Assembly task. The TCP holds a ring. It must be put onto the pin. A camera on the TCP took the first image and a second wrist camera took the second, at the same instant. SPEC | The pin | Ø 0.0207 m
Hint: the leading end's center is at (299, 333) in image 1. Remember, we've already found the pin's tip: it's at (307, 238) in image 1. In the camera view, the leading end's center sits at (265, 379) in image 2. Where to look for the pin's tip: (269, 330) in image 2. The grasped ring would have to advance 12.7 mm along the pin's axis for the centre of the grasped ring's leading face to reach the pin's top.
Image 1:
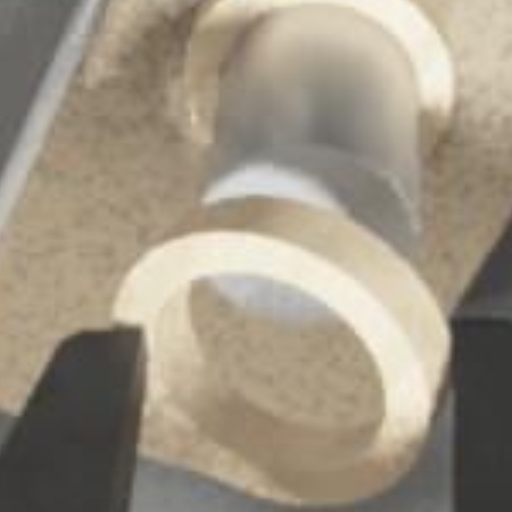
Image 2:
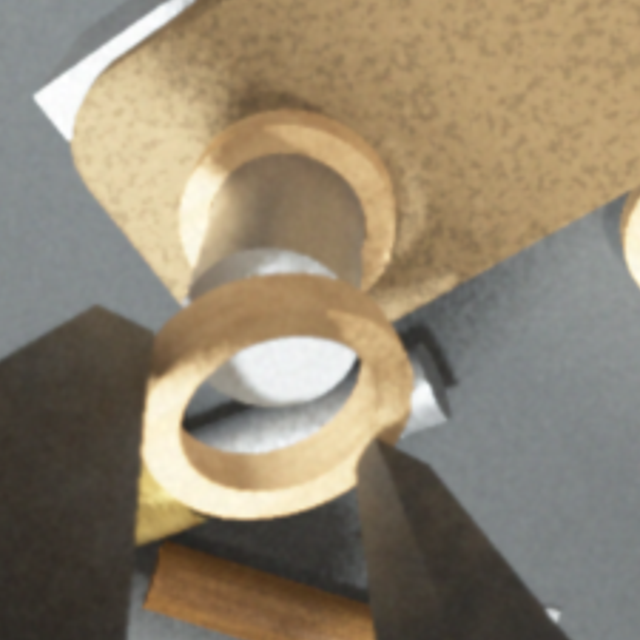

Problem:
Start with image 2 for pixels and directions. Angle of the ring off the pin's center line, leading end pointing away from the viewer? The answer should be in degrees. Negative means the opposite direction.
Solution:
-8
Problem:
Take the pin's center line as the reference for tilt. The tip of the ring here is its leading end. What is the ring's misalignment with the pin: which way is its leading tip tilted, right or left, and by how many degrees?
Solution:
Left, 20 degrees
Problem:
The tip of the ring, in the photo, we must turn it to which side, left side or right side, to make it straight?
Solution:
right
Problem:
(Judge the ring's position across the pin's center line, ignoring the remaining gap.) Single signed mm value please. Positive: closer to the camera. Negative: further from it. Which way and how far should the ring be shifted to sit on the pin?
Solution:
-1.2
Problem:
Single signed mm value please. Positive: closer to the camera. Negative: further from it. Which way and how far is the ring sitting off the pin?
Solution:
1.2
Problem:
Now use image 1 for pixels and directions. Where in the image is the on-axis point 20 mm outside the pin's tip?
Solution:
(295, 374)
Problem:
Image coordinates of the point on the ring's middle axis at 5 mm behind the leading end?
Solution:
(275, 367)
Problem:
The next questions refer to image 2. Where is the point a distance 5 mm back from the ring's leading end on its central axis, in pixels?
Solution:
(277, 411)
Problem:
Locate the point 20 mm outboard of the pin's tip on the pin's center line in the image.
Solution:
(253, 425)
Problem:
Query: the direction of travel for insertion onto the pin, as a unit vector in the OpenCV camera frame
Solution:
[0.10, -0.48, 0.87]
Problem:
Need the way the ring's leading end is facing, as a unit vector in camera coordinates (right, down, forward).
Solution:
[-0.22, -0.62, 0.75]
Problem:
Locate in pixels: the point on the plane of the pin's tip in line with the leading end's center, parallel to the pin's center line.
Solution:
(275, 321)
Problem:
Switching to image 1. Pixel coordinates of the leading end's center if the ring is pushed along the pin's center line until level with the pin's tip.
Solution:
(306, 249)
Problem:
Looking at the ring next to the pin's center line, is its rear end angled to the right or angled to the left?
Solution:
left
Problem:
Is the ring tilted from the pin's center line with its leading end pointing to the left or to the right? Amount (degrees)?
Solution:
right, 21 degrees
